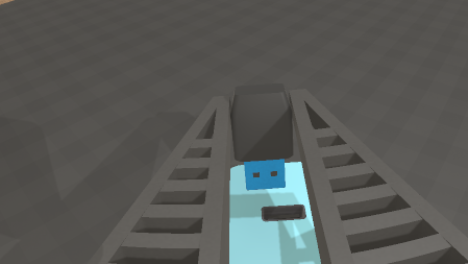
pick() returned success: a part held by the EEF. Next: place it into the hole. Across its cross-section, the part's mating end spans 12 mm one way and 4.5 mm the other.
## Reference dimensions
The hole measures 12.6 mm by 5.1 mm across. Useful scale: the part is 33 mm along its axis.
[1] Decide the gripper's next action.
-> Swing the part's tail end 2.4 degrees right and 13.3 degrees toward the camera, pivoting on its leading end. Move the part 5.6 mm right and 5.4 mm toward the camera. Then guide it straight in.
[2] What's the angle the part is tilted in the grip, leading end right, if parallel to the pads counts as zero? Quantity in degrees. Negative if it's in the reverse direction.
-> -1.3
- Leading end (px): (265, 185)
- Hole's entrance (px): (283, 212)
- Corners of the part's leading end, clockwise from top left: (246, 182), (284, 180), (285, 187), (246, 190)
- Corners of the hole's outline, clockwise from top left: (263, 208), (302, 205), (304, 217), (263, 220)
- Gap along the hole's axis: 7.5 mm
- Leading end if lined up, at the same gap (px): (284, 198)
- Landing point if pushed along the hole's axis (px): (265, 200)
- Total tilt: 13.5 degrees
